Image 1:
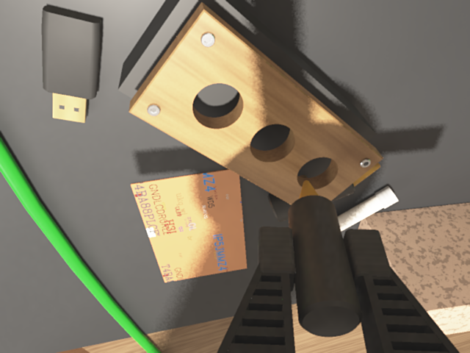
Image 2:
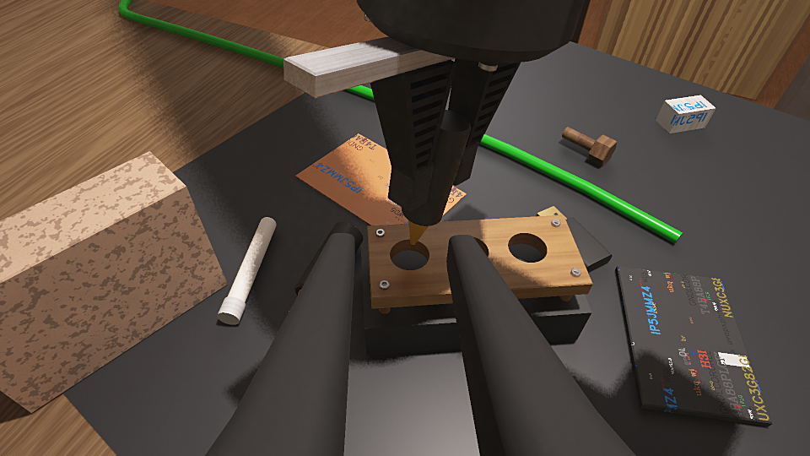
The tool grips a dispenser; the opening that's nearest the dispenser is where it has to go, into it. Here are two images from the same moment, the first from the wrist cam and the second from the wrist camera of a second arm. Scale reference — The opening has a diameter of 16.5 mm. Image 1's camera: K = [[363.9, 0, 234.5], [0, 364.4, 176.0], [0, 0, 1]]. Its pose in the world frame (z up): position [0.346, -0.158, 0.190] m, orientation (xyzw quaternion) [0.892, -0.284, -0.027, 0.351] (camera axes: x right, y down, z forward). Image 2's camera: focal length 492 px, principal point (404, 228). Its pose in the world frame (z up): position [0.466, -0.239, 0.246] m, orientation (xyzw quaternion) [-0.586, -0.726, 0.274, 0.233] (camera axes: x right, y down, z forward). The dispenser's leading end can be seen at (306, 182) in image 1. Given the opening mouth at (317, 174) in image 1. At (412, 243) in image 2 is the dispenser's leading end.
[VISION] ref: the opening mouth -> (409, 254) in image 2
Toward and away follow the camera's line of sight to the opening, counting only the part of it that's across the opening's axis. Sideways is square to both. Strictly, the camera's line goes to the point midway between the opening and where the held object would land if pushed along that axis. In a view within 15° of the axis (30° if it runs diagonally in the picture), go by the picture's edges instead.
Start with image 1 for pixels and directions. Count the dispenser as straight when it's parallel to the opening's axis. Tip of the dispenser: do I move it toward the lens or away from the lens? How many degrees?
Toward the lens, 8°
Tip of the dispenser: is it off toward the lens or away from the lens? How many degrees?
Away from the lens, 8°
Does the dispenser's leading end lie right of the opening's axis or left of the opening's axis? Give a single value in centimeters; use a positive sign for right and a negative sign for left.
-0.53
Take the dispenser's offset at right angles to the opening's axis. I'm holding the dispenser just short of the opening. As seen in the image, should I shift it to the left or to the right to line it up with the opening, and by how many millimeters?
To the right, 5.3 mm
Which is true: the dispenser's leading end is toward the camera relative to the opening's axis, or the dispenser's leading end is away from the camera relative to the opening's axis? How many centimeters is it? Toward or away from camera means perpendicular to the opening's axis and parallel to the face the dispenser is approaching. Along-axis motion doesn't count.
0.03 cm away
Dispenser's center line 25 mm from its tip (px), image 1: (314, 228)
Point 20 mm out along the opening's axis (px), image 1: (336, 210)
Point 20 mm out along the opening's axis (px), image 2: (411, 221)
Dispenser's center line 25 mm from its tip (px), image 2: (426, 197)
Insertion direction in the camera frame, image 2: [-0.02, 0.67, 0.74]
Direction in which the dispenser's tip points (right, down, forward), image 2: [-0.20, 0.73, 0.65]
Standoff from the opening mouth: 0.13 cm
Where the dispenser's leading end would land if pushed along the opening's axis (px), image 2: (412, 245)
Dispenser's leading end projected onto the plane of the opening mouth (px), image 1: (305, 180)
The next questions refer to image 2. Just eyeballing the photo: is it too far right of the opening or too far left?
It's too far right.
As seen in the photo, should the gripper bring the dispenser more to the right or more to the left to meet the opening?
It should bring it more to the left.
